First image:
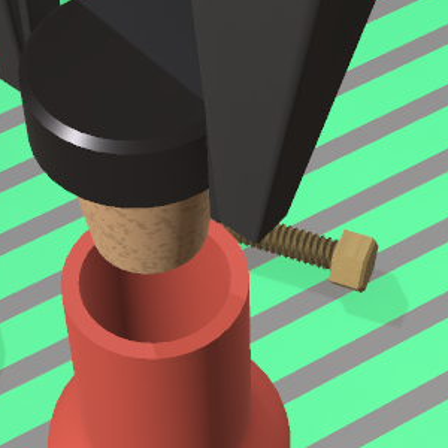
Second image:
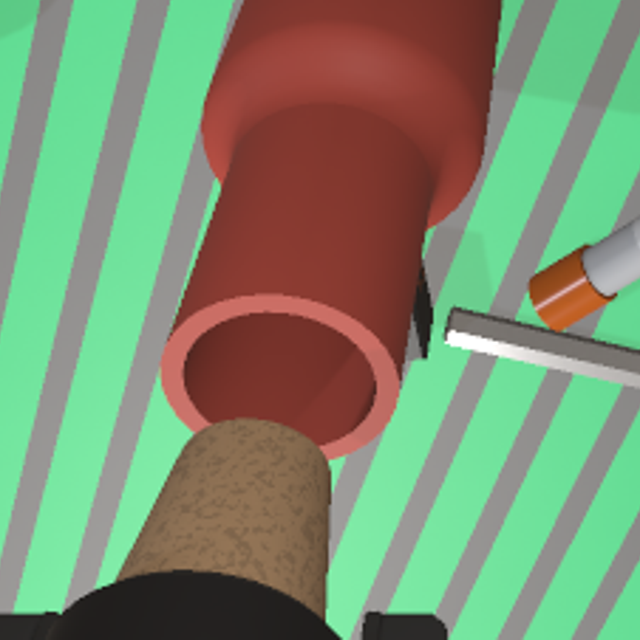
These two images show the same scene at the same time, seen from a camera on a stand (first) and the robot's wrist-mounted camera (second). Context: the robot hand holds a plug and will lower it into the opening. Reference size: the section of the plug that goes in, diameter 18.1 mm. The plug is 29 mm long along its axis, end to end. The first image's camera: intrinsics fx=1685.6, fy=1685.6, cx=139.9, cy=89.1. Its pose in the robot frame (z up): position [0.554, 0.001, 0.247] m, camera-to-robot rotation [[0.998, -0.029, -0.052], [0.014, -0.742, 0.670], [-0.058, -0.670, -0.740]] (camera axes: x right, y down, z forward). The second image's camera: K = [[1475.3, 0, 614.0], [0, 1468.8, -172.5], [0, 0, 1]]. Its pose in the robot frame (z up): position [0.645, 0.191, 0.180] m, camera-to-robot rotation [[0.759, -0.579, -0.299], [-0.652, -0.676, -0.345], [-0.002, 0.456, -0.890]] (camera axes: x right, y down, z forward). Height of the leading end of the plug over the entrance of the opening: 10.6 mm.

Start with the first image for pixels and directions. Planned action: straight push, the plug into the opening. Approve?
Yes. It's lined up and straight, so guide it straight in.
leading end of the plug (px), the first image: [149, 226]
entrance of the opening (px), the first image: [154, 278]
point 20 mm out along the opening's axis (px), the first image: [145, 177]
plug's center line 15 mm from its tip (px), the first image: [142, 145]
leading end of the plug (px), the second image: [255, 472]
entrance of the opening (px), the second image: [279, 383]
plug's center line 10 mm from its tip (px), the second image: [229, 569]
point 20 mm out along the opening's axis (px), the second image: [233, 564]
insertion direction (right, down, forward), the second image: [0.00, -0.46, 0.89]
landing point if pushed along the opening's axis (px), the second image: [278, 382]
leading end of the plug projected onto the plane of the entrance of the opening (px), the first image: [154, 277]
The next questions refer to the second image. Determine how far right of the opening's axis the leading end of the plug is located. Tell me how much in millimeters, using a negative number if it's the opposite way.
0
